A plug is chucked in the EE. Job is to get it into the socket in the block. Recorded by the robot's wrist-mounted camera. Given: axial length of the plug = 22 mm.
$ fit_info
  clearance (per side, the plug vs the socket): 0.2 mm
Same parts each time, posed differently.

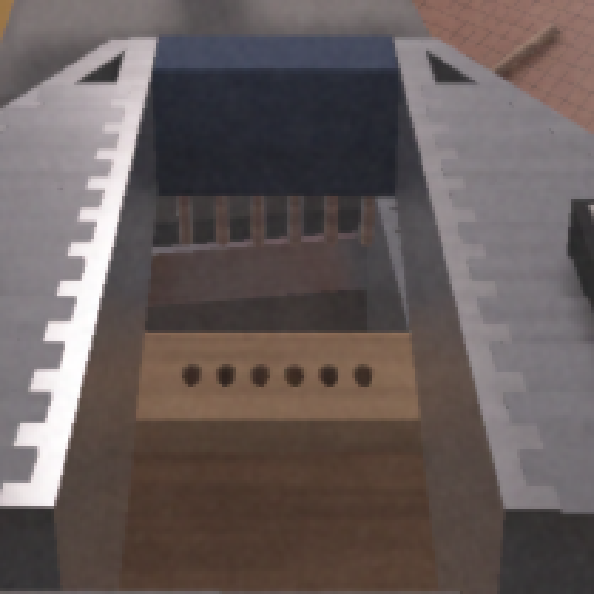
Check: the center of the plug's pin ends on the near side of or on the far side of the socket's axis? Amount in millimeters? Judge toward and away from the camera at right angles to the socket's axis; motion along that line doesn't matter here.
0.0 mm
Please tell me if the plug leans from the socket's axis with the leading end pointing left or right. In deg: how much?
0.0°
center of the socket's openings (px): [277, 375]
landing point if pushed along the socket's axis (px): [277, 375]
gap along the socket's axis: 17.5 mm

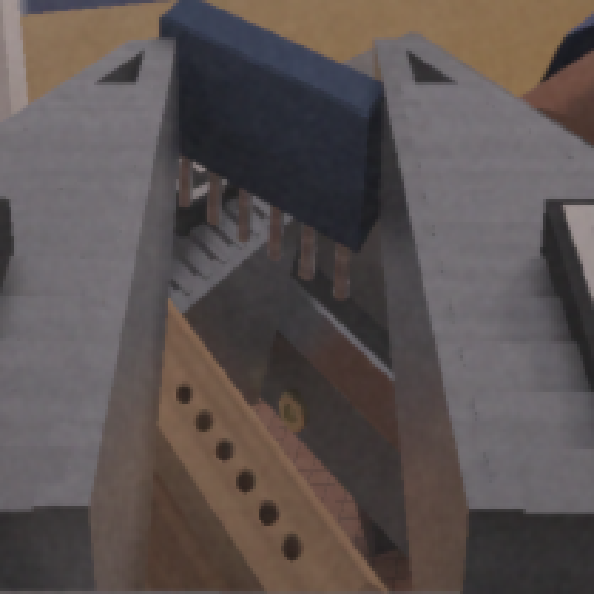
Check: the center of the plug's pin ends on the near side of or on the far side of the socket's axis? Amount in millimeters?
far side, 1.2 mm
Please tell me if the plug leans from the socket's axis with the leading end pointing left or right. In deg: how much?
0.0°
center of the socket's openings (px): [234, 465]
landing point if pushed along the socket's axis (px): [247, 452]
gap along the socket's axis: 25.7 mm

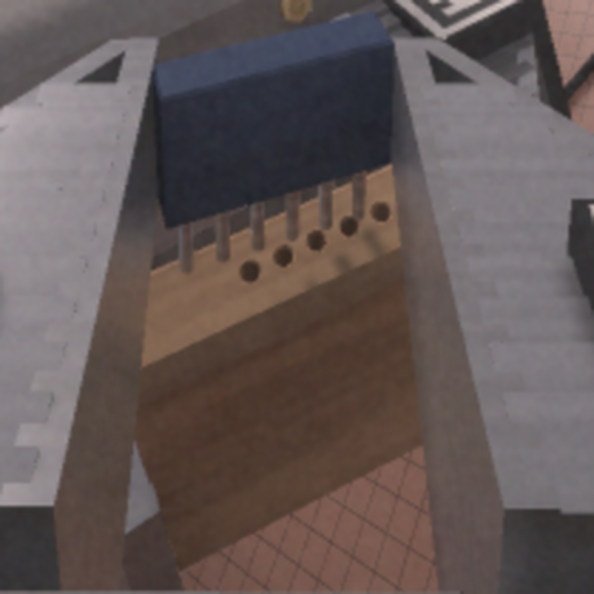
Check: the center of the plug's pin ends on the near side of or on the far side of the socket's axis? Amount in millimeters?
near side, 0.8 mm
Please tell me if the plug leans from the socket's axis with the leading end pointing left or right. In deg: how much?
left, 10.7°
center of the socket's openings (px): [333, 233]
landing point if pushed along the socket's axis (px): [280, 259]
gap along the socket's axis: 2.7 mm

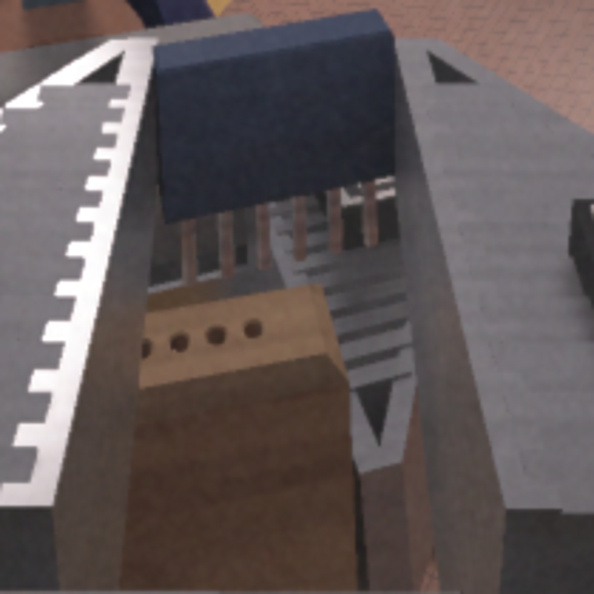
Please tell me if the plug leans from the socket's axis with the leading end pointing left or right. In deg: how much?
0.0°
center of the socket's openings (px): [161, 345]
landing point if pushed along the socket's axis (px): [285, 333]
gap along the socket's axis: 7.3 mm

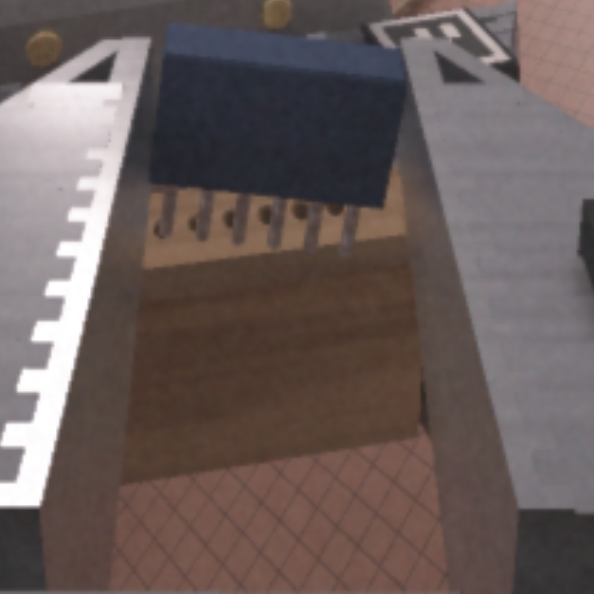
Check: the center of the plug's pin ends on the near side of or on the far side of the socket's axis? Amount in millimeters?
near side, 3.9 mm
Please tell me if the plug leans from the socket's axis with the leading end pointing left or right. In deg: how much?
left, 7.8°
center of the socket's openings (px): [250, 216]
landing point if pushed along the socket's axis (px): [256, 252]
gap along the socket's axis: 1.4 mm

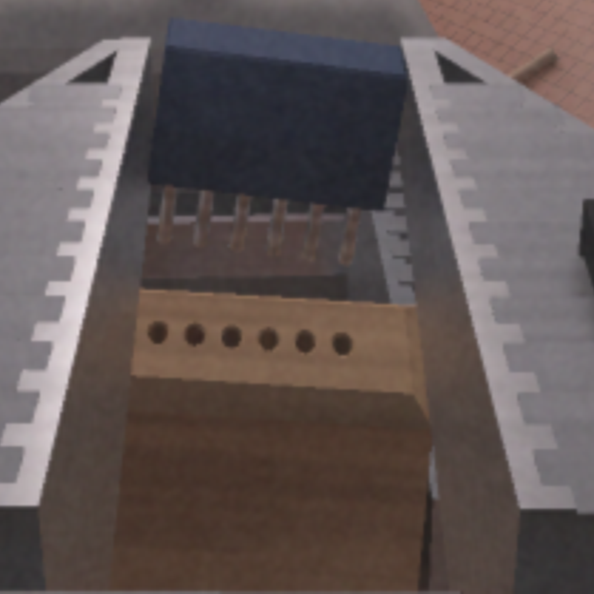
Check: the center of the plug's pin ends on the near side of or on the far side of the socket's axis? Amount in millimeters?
far side, 2.7 mm
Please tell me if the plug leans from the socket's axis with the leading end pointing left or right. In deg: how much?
left, 5.7°
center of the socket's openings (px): [250, 338]
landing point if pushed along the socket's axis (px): [252, 310]
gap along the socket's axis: 7.5 mm

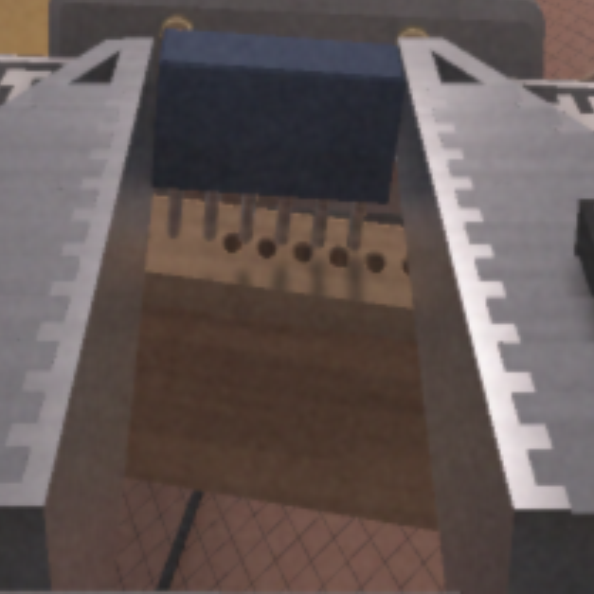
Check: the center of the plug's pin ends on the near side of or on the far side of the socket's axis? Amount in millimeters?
far side, 0.3 mm
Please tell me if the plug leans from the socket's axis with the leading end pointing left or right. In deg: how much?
left, 5.1°
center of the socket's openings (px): [320, 254]
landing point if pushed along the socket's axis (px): [263, 250]
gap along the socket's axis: 1.5 mm

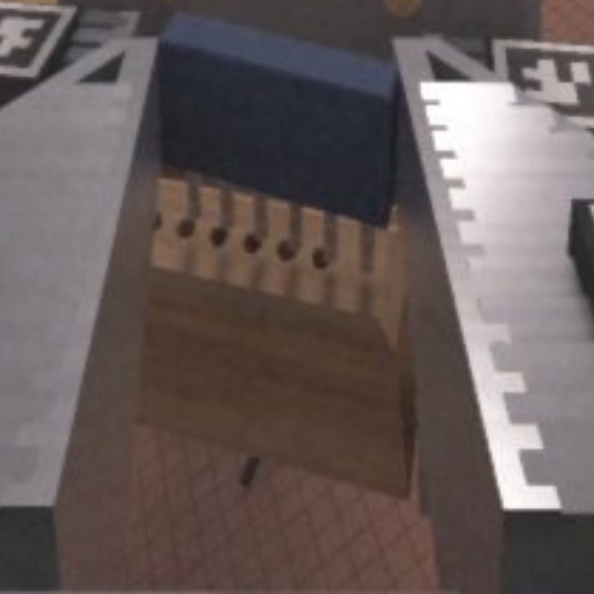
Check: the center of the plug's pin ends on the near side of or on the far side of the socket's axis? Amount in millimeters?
near side, 2.0 mm
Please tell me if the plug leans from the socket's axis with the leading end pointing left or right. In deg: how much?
left, 6.9°
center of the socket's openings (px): [234, 239]
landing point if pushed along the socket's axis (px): [279, 249]
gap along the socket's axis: 1.4 mm
